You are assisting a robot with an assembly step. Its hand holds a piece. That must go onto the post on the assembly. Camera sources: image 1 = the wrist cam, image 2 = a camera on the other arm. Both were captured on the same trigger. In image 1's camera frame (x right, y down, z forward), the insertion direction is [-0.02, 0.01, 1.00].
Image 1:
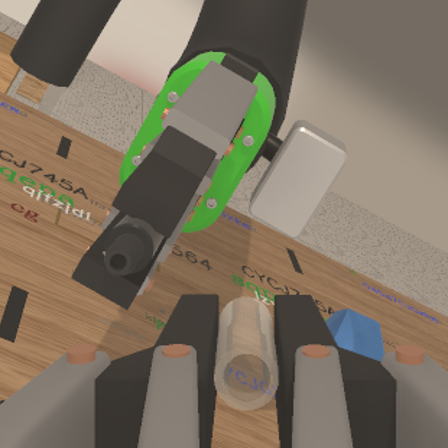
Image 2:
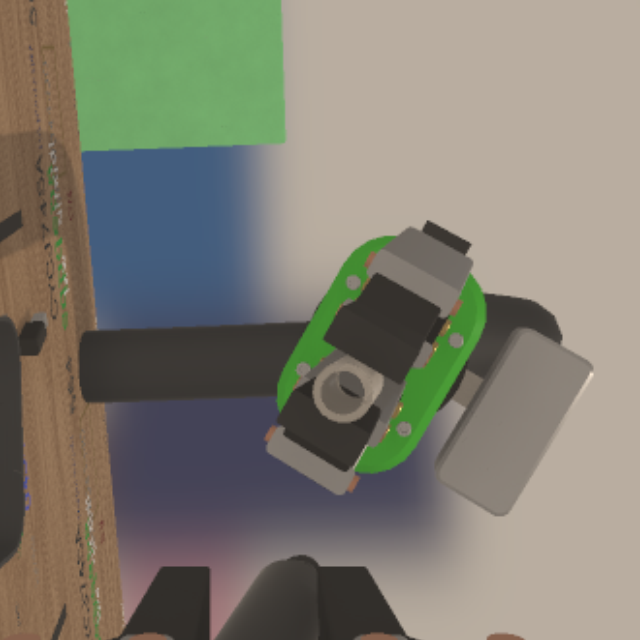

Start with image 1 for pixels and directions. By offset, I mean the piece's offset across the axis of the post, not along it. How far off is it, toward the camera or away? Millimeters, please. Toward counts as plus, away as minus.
-1.2 mm
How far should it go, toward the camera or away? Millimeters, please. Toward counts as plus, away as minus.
+1.2 mm
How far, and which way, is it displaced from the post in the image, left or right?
33.7 mm right
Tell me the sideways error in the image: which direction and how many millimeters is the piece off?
Right, 33.7 mm
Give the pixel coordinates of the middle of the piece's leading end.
(245, 322)
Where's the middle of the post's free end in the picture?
(118, 262)
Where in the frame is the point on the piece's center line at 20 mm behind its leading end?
(246, 355)
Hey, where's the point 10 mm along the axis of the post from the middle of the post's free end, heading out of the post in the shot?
(110, 272)
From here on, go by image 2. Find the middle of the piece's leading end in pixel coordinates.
(342, 392)
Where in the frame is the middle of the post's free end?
(303, 572)
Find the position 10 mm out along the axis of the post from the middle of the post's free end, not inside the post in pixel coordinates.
(311, 557)
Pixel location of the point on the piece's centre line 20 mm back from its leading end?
(352, 383)
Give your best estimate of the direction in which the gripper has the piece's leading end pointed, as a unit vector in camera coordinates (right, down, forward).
[-0.20, 0.00, -0.98]
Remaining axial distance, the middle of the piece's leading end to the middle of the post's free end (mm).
11.7 mm
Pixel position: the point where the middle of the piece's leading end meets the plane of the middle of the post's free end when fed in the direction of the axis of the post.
(335, 399)
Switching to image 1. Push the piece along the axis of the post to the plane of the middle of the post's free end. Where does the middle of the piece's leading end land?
(245, 307)
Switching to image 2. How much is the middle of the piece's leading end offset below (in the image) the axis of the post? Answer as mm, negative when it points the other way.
-33.2
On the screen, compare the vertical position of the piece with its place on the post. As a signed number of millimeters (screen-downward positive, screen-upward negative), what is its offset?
-33.2 mm
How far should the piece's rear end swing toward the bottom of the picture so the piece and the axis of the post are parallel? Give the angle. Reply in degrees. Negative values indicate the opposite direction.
0
